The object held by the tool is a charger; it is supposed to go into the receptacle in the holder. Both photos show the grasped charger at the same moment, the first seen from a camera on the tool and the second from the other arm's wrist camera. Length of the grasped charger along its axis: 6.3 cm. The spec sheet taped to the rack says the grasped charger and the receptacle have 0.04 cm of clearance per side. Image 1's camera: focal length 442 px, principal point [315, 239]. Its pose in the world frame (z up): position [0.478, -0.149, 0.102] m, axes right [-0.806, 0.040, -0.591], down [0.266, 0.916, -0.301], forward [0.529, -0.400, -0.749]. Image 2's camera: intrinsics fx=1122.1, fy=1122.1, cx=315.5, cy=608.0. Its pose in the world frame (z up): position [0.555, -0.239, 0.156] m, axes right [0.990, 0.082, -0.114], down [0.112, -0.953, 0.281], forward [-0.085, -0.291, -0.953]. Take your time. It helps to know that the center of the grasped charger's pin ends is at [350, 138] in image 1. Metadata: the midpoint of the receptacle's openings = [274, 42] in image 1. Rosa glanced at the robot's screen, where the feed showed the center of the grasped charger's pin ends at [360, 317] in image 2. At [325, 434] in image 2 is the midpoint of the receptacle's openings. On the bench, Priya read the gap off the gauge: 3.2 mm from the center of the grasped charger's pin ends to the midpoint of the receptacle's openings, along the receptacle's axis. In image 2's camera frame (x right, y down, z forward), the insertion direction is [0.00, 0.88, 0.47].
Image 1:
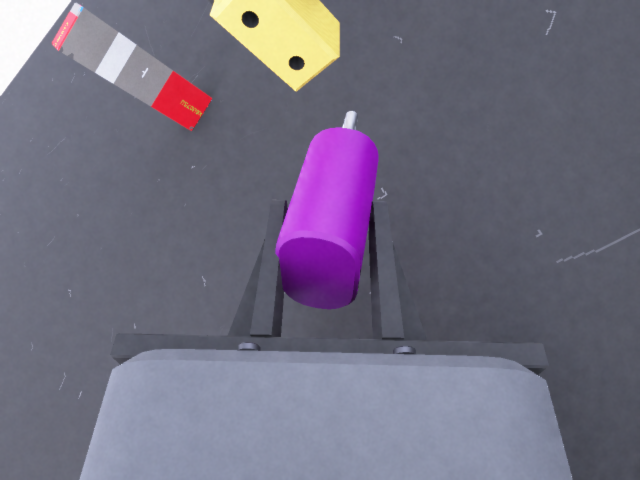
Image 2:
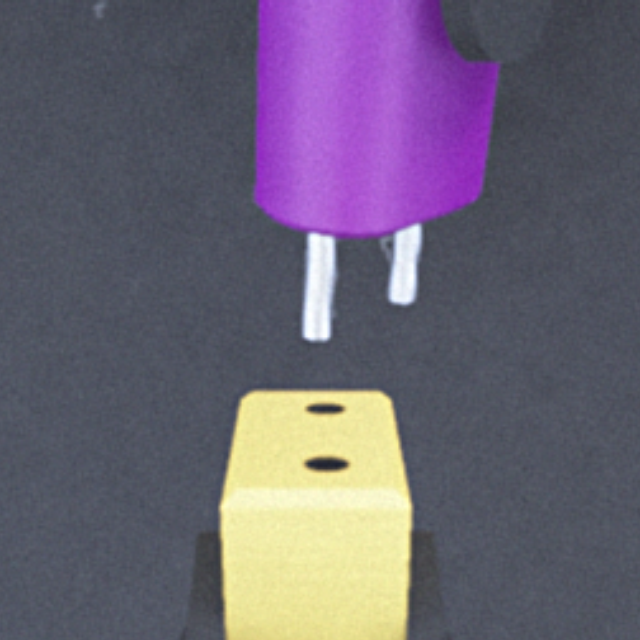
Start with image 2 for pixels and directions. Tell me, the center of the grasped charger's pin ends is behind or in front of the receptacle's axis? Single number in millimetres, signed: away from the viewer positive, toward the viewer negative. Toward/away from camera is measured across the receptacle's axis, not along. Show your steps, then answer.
Image 2: tip at [360, 317], receptacle at [325, 434]
Image 1: tip at [350, 138], receptacle at [274, 42]
Let g be the gap along the axis, d the offset away from image 2's camera, and s the offset to the right in image 2
s ≈ 4.3 mm
In image 2 it looks 17.1 mm out along the axis: 0.94 g + 0.33 d - 0.01 s = 17.1
In image 1 it looks 32.2 mm across the axis (right is positive): 0.81 d - 0.58 s = 32.2
Solving: g = 3.2 mm, d = 42.8 mm
Final answer: 42.8
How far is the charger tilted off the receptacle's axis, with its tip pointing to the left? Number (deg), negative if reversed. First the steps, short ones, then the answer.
Tip at [360, 317]
30 mm back along its center line: [377, 102]
If it were straight, that would be at [364, 94]
The difference has a component of 12.9 px to the right
At about 7.52 px/mm, that's 12.9 / 7.52 = 1.7 mm
Its back end leans asin(1.7 / 30) = 3° that way, so its tip points to the left
Final answer: 3
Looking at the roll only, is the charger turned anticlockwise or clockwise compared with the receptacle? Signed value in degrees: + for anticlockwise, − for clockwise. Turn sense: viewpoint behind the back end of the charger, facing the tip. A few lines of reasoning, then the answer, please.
Across its tip, its midline runs from [349, 312] to [370, 322]
Matched to the receptacle, that would run from [346, 316] to [374, 318]
So it's rolled about 42° clockwise
Final answer: -42
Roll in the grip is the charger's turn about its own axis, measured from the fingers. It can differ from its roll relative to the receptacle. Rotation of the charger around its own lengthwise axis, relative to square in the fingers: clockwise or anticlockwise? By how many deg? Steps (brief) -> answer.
Across its tip, its midline runs from [349, 312] to [370, 322]
Square in the fingers, that would run from [349, 312] to [371, 322]
So it's rolled about 0°
Final answer: 0 deg
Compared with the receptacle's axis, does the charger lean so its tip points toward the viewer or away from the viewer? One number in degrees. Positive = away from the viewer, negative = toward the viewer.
11
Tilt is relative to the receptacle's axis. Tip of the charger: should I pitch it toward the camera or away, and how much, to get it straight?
Toward, 11°
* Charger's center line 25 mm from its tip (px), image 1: [339, 184]
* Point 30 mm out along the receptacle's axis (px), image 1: [264, 106]
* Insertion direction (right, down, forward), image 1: [0.03, -0.82, 0.57]
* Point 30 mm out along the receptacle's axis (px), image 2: [327, 156]
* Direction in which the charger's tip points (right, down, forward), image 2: [-0.05, 0.78, 0.63]
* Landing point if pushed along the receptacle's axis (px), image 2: [359, 338]
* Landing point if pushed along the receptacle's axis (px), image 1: [350, 132]
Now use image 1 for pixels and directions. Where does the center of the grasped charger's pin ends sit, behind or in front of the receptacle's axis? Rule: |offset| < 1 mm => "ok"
Behind
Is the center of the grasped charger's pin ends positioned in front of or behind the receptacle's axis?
Behind
